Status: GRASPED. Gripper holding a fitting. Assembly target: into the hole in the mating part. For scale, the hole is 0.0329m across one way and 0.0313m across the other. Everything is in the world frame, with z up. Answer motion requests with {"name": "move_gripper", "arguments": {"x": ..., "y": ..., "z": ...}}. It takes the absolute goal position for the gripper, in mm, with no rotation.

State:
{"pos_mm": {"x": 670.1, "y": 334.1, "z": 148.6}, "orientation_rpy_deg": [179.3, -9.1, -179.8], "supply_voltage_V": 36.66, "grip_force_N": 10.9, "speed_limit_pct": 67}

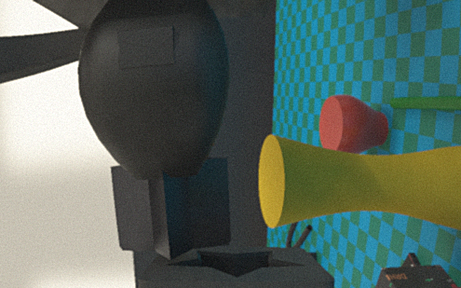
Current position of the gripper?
{"x": 670.1, "y": 334.1, "z": 148.6}
